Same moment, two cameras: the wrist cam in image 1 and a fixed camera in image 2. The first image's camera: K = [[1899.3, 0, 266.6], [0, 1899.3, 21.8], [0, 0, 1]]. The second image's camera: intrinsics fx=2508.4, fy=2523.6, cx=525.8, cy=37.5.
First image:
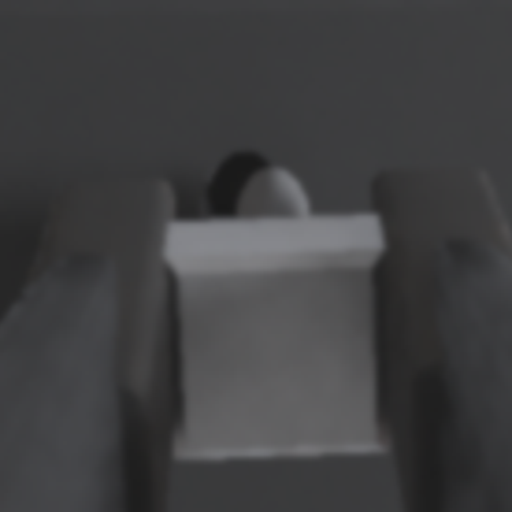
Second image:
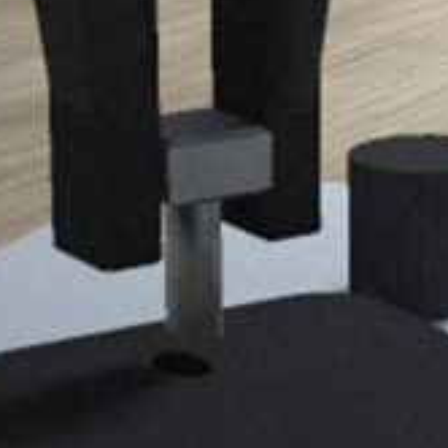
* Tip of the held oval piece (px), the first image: (273, 229)
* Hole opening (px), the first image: (244, 216)
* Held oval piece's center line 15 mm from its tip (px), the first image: (275, 289)
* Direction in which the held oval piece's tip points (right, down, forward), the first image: [-0.01, -0.22, 0.98]
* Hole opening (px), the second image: (179, 363)
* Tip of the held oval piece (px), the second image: (194, 328)
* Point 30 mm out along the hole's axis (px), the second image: (175, 155)
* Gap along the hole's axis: 4.7 mm
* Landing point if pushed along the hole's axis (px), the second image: (194, 359)
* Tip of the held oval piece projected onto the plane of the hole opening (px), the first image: (272, 213)

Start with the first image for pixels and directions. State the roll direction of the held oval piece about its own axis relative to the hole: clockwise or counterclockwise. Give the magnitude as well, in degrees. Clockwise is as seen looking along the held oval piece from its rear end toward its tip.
1 degree counterclockwise

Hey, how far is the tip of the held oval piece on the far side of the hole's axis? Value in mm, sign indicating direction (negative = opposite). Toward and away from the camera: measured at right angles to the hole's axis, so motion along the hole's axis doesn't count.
-0.3

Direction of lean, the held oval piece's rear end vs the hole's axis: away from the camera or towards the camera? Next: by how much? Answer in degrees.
0 degrees

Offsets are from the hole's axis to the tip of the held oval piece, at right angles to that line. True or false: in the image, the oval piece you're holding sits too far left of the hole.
False

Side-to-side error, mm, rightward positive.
2.6 mm

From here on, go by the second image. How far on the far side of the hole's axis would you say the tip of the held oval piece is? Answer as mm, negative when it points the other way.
1.5

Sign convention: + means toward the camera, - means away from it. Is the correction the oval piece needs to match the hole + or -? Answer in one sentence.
The correction is +.
